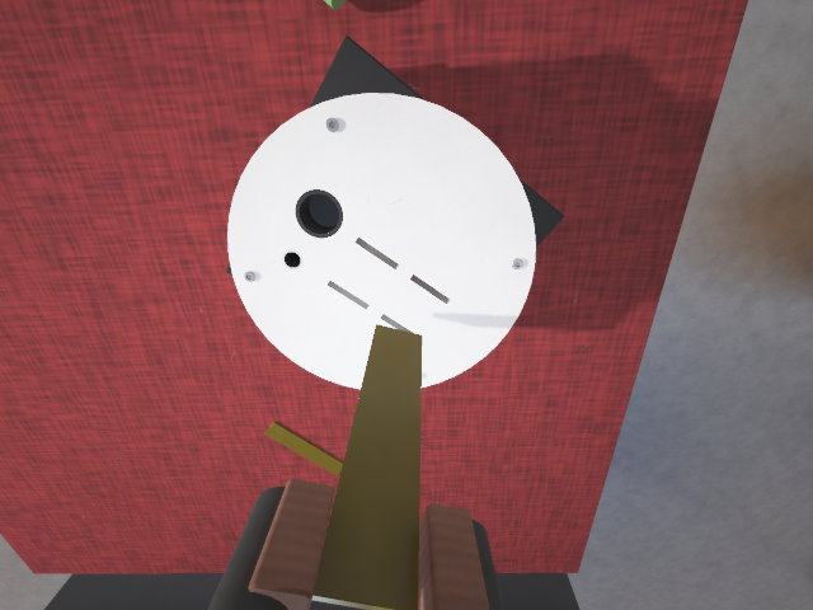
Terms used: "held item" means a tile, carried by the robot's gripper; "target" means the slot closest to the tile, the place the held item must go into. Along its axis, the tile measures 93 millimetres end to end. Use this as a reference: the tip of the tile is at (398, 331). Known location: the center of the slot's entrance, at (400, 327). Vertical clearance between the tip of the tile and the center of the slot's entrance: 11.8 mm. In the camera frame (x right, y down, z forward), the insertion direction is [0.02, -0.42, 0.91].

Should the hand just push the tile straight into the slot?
Not yet. Swing the tile's tail end 4° towards the camera, pivoting on its tip. Roll it 21° clockwise, as seen from its tail end. Move the tile 0.5 mm right and 4.4 mm away from the camera. Then slide it straight in.
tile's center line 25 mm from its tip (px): (393, 370)
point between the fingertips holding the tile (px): (374, 518)
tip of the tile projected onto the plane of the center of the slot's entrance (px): (399, 319)
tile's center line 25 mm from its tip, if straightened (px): (396, 366)
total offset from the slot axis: 4.4 mm
